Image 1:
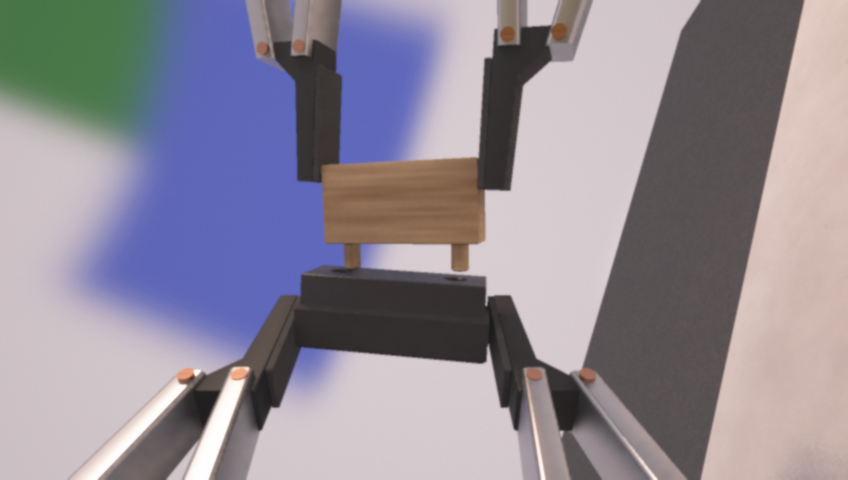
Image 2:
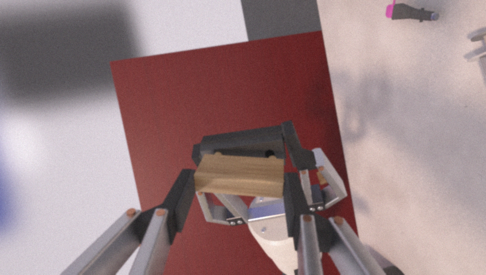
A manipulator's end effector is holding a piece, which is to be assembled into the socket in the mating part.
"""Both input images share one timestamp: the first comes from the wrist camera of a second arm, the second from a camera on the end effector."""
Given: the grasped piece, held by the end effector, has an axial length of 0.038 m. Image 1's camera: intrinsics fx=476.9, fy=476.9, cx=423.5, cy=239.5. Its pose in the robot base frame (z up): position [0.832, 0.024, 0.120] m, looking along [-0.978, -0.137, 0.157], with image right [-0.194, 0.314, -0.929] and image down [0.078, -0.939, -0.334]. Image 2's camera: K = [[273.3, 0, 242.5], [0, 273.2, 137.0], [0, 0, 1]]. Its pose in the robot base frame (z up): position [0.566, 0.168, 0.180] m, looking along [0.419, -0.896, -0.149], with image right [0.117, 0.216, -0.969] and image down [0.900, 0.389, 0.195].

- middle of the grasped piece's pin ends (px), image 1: (404, 269)
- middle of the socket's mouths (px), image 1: (397, 274)
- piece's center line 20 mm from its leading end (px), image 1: (402, 213)
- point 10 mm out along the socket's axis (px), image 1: (398, 247)
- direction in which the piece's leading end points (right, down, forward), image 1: [0.02, 1.00, 0.08]
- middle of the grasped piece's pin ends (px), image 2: (245, 157)
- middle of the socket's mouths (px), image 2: (242, 158)
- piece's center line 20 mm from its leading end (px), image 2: (241, 171)
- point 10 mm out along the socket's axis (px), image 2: (242, 164)
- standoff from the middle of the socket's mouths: 2 mm
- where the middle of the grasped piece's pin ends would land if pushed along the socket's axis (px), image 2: (245, 155)
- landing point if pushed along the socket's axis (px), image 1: (404, 274)
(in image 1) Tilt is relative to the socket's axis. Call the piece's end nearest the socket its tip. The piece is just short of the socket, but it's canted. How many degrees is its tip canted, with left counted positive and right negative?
-4°
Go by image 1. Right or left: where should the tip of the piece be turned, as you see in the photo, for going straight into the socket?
left
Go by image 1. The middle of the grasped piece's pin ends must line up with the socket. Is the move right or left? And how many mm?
2 mm left
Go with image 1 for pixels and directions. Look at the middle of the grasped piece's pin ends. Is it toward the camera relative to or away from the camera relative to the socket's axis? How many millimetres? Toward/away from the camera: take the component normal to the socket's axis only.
1 mm away
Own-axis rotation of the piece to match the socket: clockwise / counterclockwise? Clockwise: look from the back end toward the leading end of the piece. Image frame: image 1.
counterclockwise
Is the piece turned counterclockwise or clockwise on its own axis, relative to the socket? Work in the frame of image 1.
clockwise
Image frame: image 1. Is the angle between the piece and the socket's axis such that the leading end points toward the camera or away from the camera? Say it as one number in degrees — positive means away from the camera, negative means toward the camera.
-1
